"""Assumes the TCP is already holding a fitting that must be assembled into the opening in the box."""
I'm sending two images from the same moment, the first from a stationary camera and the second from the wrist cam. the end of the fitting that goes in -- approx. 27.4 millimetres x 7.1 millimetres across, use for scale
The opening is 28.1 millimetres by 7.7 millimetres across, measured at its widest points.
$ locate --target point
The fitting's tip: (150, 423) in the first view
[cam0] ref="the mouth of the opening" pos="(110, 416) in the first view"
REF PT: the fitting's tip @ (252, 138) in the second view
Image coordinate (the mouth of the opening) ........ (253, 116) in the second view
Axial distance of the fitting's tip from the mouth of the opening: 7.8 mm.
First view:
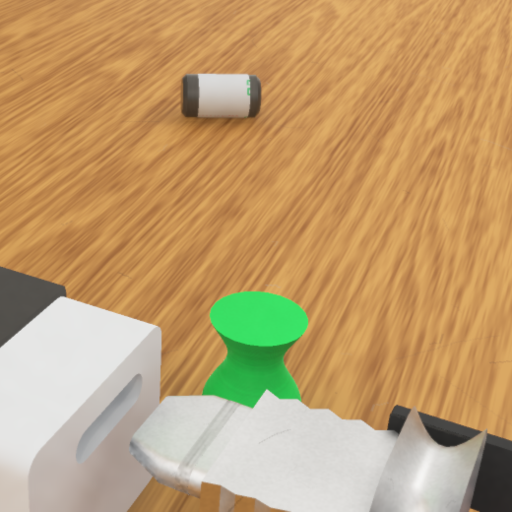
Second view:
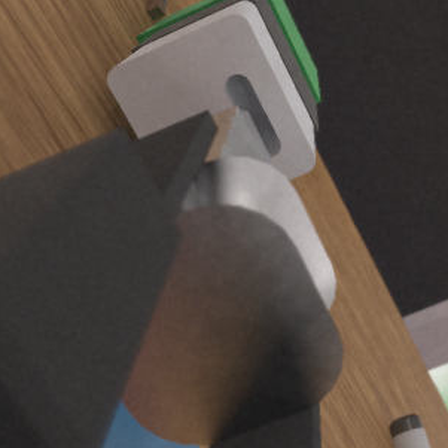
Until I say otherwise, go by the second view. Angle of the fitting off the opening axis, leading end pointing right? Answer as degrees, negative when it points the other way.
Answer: 0

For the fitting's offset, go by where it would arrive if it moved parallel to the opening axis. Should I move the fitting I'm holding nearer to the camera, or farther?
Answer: I should move it nearer.

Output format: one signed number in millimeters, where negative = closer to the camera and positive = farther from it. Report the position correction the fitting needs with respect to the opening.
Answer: -3.1
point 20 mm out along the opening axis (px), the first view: (196, 447)
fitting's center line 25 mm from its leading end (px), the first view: (259, 462)
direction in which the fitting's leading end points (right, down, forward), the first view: [-0.89, -0.23, 0.39]
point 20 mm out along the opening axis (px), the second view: (245, 147)
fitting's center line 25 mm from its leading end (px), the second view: (241, 185)
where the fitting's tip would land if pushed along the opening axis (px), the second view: (254, 127)
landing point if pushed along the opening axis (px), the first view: (118, 412)

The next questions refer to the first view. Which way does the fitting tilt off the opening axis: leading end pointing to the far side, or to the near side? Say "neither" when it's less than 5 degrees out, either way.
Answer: neither

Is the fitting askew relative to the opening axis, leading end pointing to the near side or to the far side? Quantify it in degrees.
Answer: 0 degrees
